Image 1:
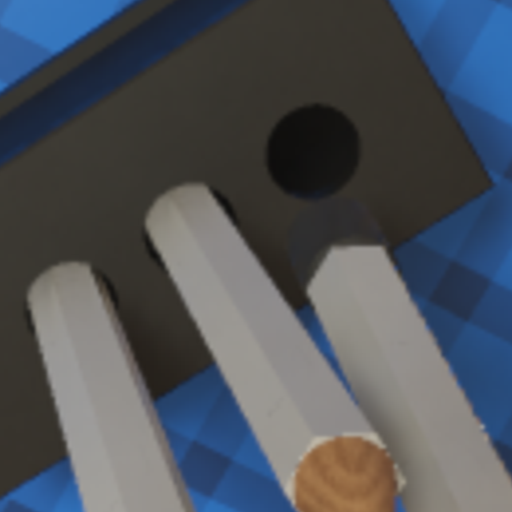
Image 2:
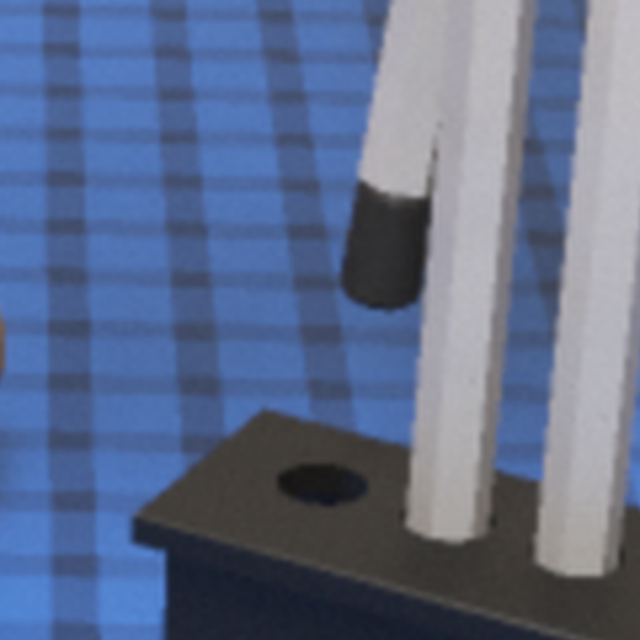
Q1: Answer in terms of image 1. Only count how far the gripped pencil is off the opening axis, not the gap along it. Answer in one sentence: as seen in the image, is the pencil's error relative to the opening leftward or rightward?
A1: Its error is leftward.

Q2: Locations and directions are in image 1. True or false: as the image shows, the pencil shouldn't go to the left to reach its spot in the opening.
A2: True

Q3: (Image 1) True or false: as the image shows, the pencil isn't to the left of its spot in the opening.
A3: False

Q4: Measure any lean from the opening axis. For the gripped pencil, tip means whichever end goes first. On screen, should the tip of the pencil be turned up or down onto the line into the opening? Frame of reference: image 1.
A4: down

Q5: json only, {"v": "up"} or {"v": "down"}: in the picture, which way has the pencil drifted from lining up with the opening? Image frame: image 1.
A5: {"v": "down"}

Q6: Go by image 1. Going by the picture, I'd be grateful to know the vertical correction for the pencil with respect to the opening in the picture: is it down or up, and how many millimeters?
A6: Up, 4 mm
